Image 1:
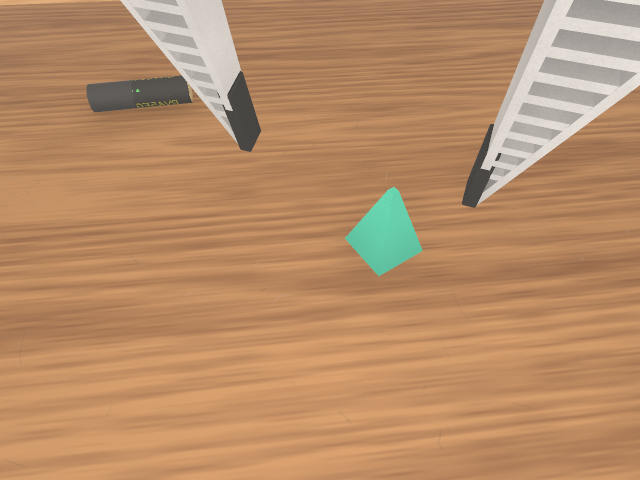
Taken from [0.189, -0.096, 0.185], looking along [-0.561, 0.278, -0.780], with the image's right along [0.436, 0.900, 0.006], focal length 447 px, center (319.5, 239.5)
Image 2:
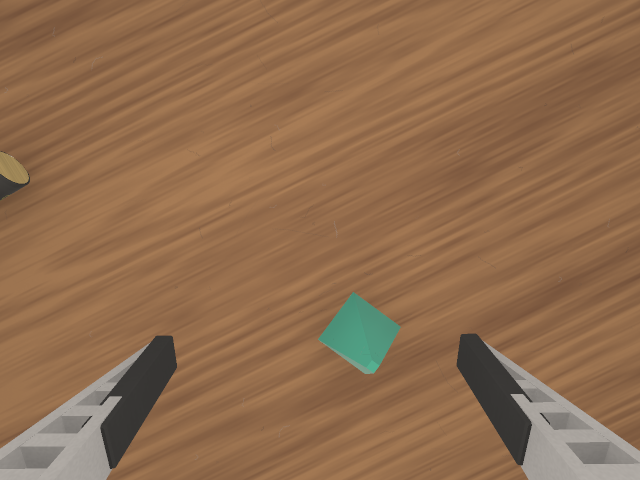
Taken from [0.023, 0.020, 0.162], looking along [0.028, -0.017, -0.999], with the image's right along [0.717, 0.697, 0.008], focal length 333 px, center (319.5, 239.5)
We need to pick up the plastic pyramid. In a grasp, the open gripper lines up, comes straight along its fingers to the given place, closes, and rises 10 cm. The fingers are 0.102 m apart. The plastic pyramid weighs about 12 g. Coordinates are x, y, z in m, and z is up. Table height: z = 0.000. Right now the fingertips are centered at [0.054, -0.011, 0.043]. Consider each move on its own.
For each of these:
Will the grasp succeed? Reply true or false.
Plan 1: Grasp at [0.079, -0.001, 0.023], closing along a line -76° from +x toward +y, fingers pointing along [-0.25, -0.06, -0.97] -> true
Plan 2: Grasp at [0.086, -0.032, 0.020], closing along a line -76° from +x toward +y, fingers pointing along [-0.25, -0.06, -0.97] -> true
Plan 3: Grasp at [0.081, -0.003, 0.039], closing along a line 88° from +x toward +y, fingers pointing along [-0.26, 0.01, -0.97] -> false
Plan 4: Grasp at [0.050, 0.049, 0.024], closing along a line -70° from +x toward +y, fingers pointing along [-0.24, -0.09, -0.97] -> false
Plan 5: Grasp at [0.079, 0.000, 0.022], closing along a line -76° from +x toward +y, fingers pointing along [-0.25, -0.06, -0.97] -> true
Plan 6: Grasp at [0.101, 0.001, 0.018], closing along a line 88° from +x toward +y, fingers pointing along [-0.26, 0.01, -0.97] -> false
